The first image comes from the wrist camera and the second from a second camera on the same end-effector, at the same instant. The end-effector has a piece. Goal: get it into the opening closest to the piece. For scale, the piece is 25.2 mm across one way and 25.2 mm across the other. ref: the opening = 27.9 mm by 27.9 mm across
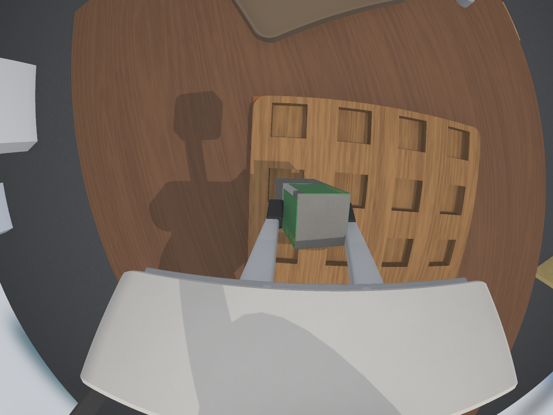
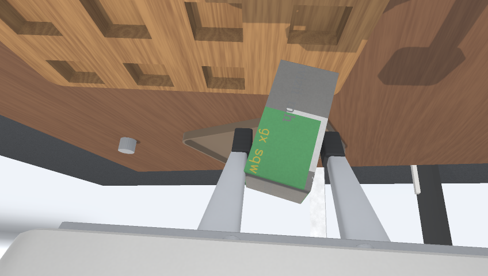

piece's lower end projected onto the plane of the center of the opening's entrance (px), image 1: (294, 190)
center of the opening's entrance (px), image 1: (285, 186)
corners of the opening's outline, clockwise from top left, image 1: (269, 167), (304, 169), (301, 204), (267, 202)
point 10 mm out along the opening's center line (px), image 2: (317, 42)
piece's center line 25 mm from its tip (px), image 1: (305, 206)
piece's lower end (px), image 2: (305, 82)
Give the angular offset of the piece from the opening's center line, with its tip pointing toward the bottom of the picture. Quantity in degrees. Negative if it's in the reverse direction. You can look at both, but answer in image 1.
-2
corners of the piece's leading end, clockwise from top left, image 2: (280, 58), (339, 72), (326, 102), (277, 90)
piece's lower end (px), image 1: (294, 197)
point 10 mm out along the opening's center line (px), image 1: (285, 187)
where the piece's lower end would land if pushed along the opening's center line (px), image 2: (304, 22)
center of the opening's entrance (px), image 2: (317, 26)
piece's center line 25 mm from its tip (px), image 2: (291, 128)
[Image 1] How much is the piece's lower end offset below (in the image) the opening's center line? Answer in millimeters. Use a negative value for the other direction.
+3
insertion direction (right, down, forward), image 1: [0.07, -0.21, 0.98]
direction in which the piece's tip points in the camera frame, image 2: [0.31, -0.88, 0.36]
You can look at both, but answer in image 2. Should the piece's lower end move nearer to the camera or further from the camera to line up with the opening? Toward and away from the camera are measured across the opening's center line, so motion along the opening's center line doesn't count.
further
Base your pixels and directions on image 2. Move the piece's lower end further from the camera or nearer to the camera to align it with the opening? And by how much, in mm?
4 mm further
